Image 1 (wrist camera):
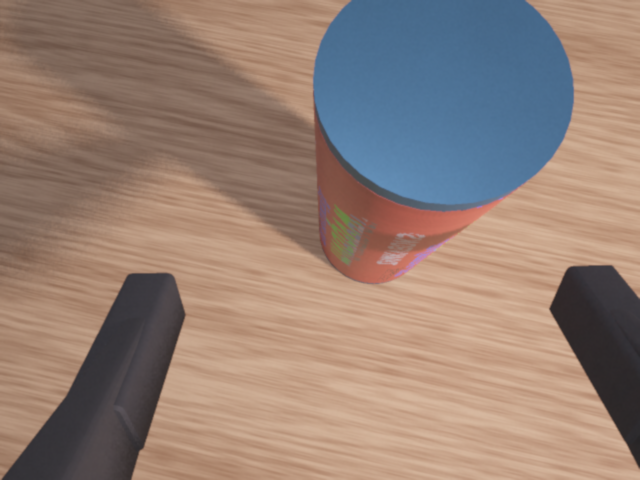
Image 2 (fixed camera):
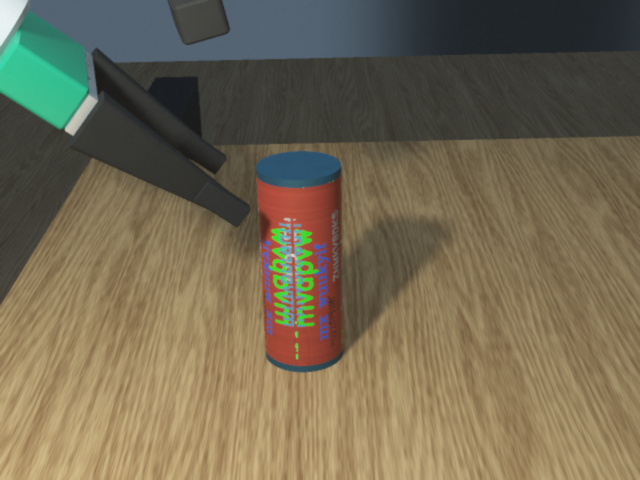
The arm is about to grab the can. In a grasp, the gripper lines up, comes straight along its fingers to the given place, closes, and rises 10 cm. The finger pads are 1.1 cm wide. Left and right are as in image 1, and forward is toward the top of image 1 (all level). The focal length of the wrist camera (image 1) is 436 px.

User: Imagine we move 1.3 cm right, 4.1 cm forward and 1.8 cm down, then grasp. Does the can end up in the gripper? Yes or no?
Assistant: Yes

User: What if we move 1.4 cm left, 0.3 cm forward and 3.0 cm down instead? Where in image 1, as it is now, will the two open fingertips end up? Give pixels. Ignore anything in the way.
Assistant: (166, 294) and (453, 289)

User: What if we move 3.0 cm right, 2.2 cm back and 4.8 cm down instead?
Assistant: (320, 378) and (580, 373)
